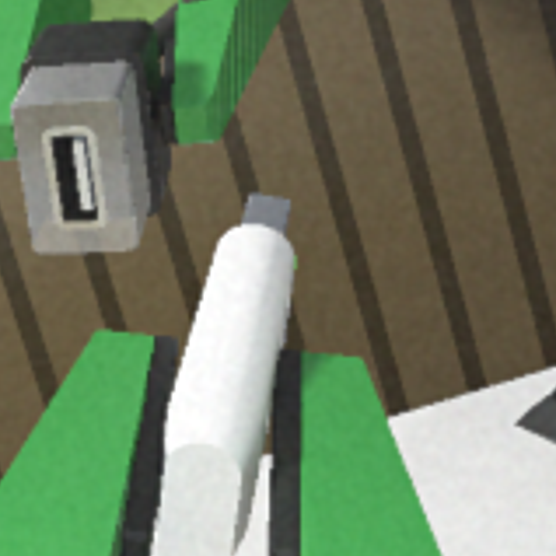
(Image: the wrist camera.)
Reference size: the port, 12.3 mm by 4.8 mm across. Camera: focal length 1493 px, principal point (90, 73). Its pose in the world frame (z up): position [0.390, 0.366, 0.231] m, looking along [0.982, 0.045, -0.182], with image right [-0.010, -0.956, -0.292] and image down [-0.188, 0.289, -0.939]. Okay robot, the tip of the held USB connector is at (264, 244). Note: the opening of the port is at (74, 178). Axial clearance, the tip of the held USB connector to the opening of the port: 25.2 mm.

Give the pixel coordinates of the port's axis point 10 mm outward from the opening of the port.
(60, 213)
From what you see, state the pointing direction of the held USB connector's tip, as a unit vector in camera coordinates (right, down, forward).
[0.22, -0.37, 0.90]
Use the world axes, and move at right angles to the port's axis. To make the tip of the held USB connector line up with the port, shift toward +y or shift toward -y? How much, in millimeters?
+y, 25.4 mm
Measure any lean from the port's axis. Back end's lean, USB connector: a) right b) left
b
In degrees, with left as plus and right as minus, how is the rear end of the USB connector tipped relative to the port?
+3.3°
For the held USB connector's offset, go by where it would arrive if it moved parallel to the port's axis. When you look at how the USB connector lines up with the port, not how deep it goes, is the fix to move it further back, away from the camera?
Yes
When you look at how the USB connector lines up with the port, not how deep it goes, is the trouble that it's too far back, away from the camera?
No
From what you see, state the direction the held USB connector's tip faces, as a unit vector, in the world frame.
[0.95, -0.28, 0.11]
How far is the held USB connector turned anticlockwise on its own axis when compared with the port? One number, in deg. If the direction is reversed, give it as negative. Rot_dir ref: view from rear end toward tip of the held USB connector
-12.0
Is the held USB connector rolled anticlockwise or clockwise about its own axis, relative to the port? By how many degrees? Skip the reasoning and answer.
Clockwise, 12.0°
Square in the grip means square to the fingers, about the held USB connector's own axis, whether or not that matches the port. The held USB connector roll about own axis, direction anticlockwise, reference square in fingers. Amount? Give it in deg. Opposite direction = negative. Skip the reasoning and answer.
-1.9
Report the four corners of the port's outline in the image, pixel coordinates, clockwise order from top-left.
(50, 136), (86, 133), (99, 220), (63, 222)
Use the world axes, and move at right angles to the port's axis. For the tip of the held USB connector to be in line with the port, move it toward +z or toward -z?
+z
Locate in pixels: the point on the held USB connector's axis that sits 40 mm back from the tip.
(209, 463)
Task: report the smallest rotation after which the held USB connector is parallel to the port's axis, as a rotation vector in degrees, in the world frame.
[-1, 0, 4]
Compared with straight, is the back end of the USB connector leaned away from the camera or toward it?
Away from the camera
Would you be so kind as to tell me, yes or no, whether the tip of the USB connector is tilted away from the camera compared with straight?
No
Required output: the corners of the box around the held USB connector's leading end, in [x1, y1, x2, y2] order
[237, 191, 291, 294]
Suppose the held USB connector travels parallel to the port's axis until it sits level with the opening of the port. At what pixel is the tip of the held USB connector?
(274, 151)
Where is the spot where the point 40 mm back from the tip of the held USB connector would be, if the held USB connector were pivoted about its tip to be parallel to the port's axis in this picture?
(239, 461)
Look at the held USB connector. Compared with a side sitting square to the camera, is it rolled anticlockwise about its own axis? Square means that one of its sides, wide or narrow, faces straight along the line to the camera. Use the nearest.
Yes
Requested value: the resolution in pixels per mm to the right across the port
7.7
